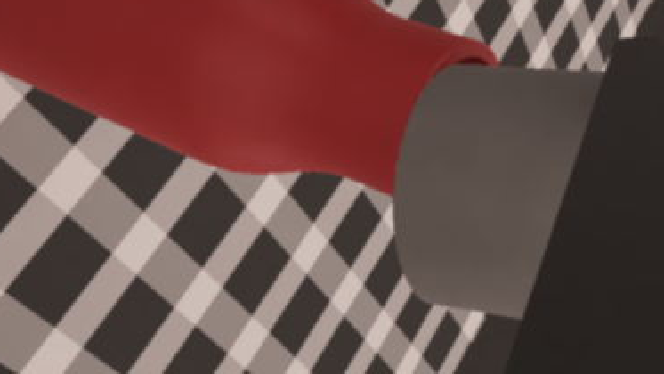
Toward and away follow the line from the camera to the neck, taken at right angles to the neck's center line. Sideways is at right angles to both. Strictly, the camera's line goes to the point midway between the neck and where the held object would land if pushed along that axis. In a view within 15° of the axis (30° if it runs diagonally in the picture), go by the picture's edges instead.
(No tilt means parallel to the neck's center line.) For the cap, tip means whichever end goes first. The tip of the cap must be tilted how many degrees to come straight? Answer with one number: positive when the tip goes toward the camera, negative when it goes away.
-3°
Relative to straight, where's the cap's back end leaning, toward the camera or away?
It's leaning away from the camera.
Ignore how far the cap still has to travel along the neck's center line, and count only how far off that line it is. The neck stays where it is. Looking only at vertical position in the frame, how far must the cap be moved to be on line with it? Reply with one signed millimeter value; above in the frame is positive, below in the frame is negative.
+5.7 mm
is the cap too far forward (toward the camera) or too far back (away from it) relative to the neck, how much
too far forward, 2.8 mm
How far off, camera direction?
2.8 mm too close to the camera.
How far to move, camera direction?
2.8 mm away from the camera.
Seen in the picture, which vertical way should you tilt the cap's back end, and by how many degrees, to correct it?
Down, 13°
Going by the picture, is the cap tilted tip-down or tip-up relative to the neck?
tip-down
